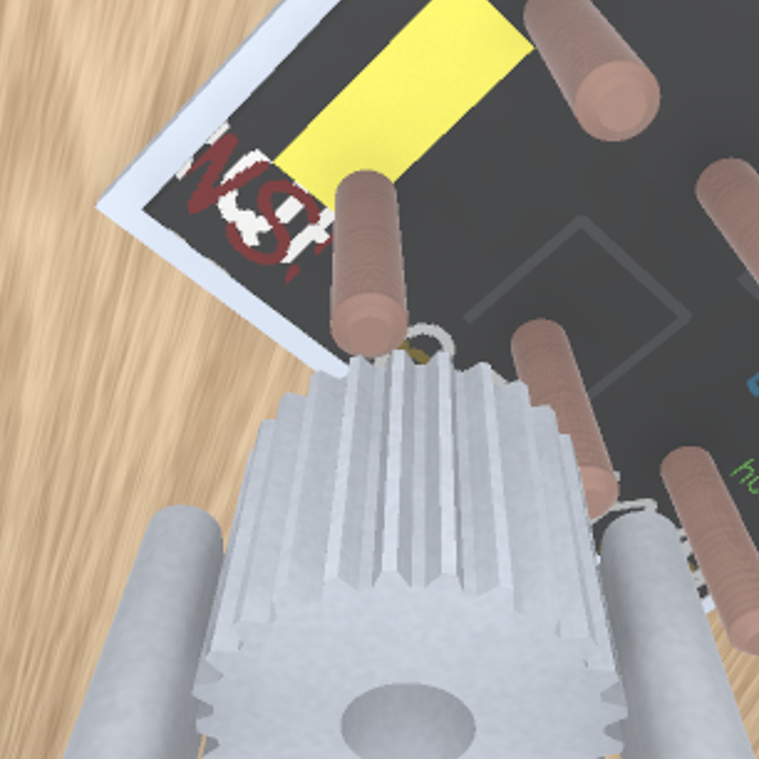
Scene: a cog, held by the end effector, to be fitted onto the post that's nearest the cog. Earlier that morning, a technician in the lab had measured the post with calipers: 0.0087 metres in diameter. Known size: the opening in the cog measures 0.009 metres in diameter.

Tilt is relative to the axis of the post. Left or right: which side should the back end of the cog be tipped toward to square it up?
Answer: Right

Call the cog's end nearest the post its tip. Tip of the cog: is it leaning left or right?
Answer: Right.

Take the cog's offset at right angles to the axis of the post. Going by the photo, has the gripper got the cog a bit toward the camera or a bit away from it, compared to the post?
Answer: A bit toward the camera, 1.0 mm.

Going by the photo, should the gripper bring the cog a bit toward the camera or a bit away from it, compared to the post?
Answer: A bit away from the camera, 1.0 mm.

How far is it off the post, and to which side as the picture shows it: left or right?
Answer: 3.4 mm to the right

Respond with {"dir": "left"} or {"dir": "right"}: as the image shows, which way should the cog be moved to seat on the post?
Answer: {"dir": "left"}

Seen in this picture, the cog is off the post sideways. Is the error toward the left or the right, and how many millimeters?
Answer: Toward the right, 3.4 mm
